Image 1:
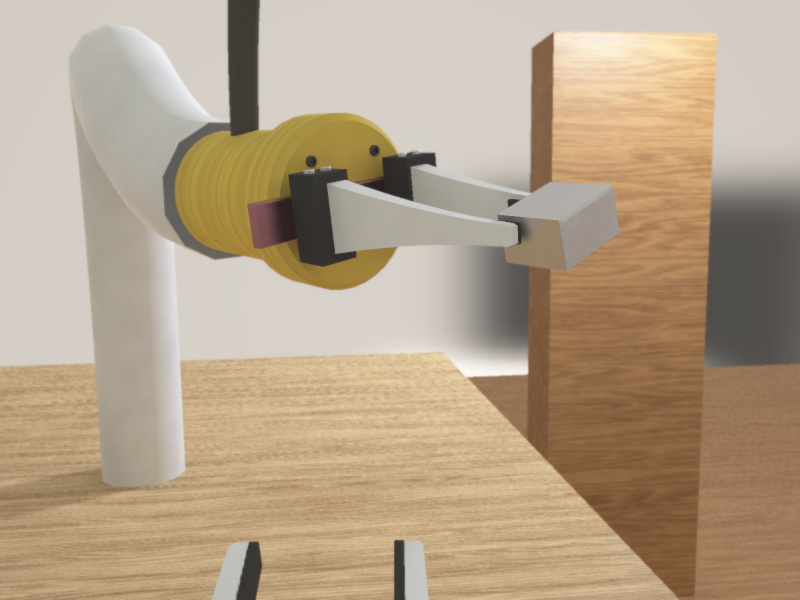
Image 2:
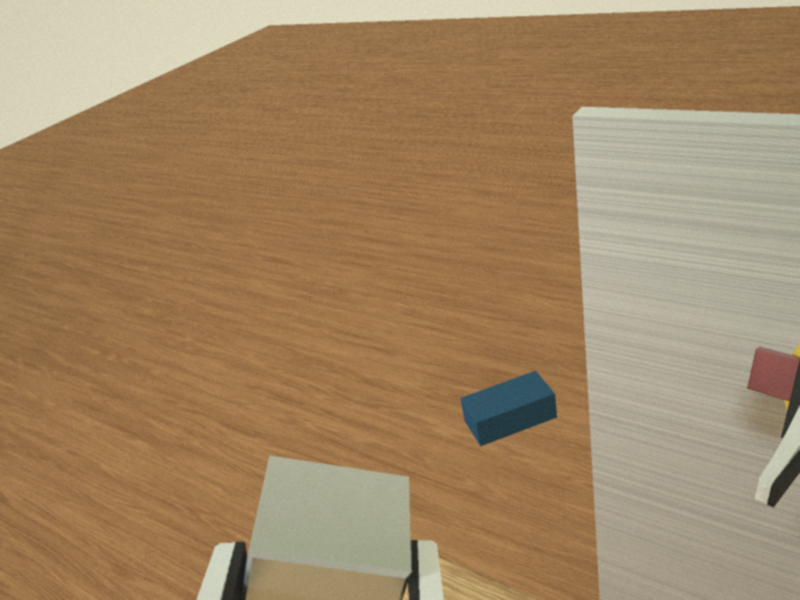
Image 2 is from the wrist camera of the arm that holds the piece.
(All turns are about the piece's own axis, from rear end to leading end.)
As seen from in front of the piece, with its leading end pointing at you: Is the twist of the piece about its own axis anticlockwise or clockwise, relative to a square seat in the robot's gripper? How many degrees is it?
12° anticlockwise

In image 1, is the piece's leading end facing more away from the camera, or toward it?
toward
